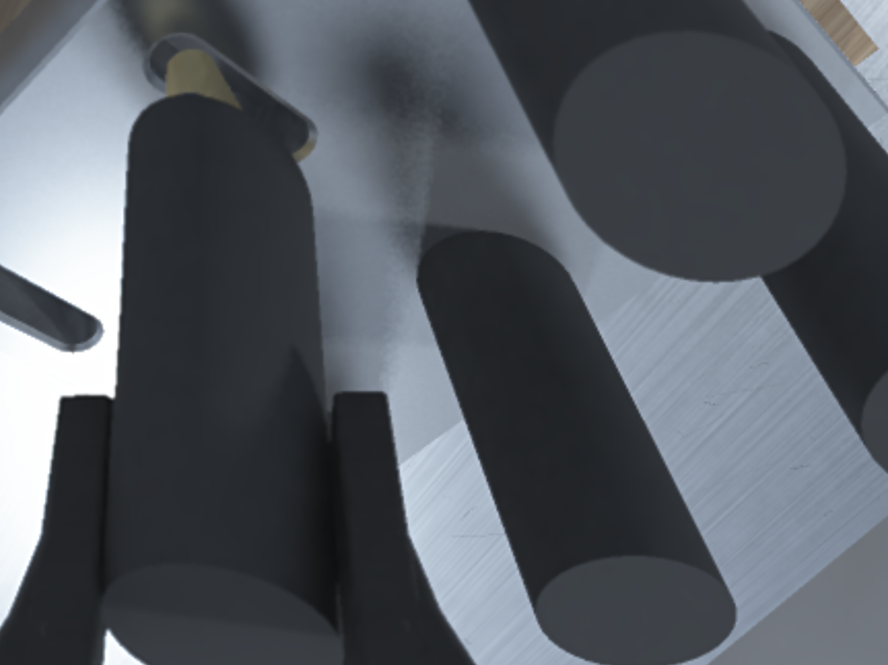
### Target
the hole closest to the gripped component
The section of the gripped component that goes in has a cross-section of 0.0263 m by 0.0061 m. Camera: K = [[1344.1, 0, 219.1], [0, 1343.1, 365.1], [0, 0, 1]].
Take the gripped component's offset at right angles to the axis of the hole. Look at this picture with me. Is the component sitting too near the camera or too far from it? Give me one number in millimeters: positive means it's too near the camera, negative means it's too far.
+0.7 mm
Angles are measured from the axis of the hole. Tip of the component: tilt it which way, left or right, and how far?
10° to the left
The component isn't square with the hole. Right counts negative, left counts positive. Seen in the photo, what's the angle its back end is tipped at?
10°
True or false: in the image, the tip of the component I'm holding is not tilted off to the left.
True
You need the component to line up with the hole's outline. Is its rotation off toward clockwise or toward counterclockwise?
It's off toward clockwise.
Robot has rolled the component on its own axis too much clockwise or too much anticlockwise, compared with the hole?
clockwise
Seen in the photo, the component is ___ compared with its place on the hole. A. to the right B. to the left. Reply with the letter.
B
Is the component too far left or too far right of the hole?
left
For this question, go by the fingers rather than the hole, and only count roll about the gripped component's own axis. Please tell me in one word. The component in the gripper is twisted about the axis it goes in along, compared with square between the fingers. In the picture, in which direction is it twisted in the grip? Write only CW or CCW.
CCW
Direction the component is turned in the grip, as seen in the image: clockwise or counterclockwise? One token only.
counterclockwise
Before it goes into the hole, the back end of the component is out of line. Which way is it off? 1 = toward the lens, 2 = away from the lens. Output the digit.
2
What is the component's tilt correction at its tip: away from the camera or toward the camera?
The tip needs 6° away from the camera.
